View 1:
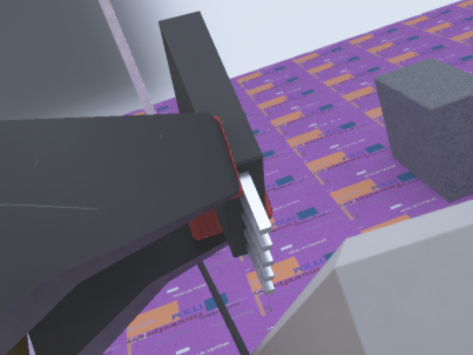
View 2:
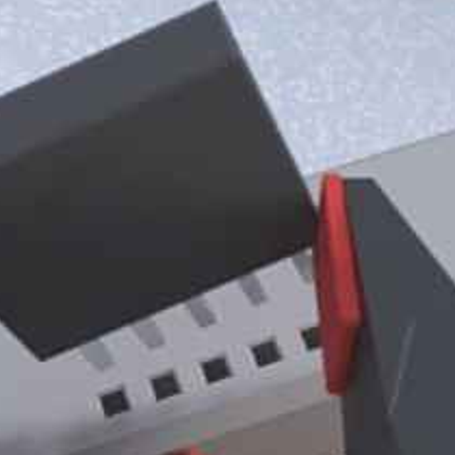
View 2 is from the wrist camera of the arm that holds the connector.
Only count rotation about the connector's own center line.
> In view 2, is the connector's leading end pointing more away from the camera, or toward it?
Away
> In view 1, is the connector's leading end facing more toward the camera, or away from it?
Toward
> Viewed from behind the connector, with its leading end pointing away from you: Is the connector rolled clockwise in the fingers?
No
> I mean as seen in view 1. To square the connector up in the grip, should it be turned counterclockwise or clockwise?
Counterclockwise
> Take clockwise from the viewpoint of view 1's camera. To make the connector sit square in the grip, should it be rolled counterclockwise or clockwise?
Counterclockwise
